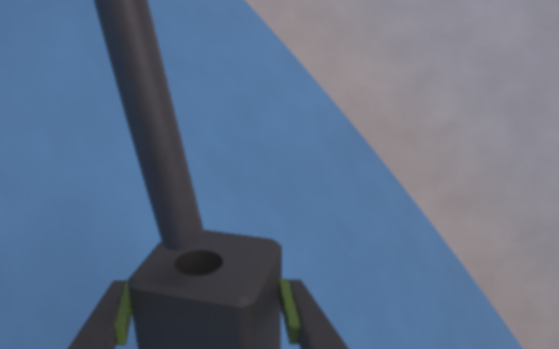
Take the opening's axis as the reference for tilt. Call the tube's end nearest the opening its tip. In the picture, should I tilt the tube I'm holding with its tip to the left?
Yes

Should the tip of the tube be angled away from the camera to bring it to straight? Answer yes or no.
no

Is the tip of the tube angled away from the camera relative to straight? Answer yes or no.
yes

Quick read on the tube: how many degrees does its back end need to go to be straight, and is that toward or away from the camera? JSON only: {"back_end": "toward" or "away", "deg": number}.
{"back_end": "away", "deg": 3}

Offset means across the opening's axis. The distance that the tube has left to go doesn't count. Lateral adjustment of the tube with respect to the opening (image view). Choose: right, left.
Right

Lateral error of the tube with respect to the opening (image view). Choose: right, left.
Left

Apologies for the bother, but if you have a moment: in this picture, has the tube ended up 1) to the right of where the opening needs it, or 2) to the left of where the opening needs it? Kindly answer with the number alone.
2
